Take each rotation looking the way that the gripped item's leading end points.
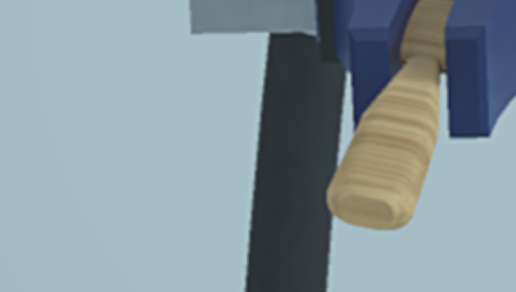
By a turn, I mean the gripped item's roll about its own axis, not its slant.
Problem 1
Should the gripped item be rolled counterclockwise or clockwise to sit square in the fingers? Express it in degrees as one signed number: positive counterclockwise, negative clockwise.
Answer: -12.6
